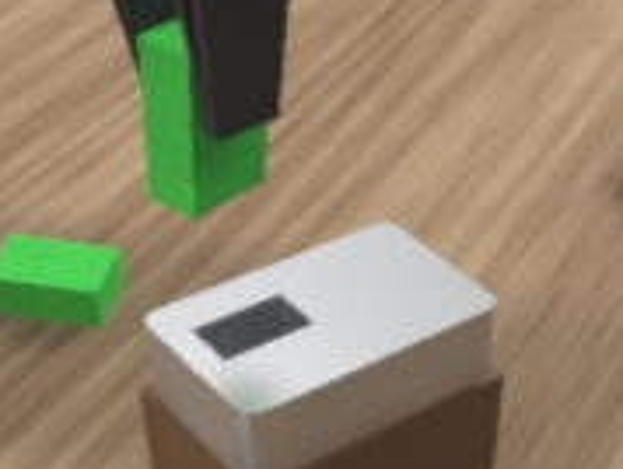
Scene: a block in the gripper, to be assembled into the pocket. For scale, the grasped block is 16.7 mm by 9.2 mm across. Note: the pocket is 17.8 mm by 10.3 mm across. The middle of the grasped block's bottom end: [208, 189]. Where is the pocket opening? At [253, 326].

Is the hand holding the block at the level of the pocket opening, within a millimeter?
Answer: No
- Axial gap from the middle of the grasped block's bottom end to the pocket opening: 22.6 mm
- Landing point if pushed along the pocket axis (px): [219, 309]

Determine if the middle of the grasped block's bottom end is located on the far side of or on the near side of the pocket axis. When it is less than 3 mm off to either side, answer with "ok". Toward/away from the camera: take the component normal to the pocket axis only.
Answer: Far side

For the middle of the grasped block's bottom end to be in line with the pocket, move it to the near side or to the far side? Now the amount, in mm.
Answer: 5.1 mm to the near side

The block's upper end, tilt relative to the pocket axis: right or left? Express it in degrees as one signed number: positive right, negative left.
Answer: 3

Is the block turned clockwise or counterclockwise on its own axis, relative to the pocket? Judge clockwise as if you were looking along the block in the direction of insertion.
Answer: Counterclockwise

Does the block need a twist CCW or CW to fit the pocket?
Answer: It needs a 16° twist CW.

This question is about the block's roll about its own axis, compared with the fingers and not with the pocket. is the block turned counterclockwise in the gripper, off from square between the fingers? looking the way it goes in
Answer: yes

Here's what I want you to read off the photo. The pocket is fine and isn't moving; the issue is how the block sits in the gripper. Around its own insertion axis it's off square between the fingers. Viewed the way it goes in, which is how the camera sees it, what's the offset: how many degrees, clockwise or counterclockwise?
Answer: 16 degrees counterclockwise
